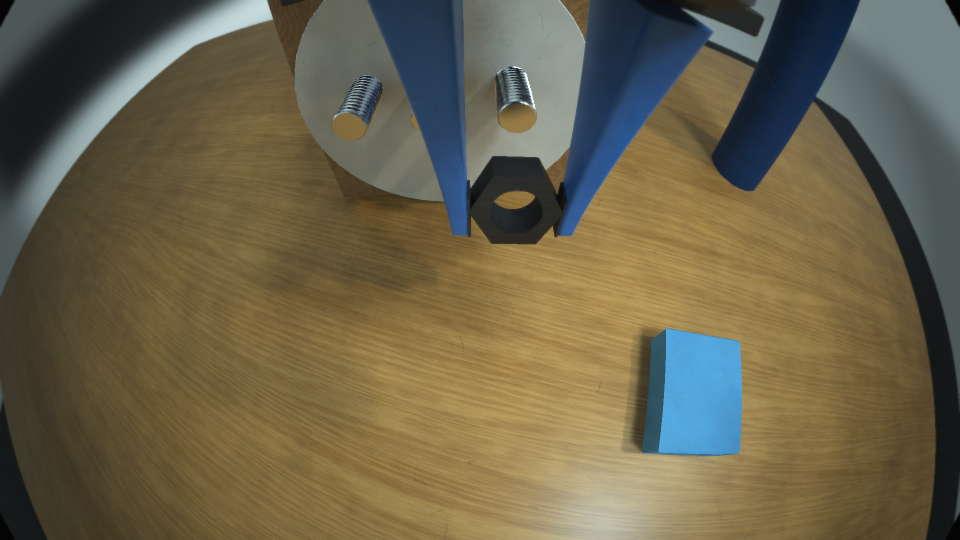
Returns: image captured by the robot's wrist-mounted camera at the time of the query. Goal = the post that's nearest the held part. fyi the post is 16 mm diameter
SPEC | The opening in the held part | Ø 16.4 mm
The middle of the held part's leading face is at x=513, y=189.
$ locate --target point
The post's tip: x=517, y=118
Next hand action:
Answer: Swing the held part's back end 14° further from the camera, pivoting on its leading end. Shift the held part 4 mm to the right and 7 mm nearer to the camera. Then push it straight on.
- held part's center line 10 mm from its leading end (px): x=515, y=206
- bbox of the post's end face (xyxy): [499, 103, 535, 132]
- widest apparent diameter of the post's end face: 37 px
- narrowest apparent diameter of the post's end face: 30 px
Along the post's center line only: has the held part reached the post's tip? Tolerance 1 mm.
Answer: no
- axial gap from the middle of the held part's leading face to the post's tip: 32 mm
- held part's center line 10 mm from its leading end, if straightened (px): x=515, y=211
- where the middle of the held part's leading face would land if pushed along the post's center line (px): x=508, y=133
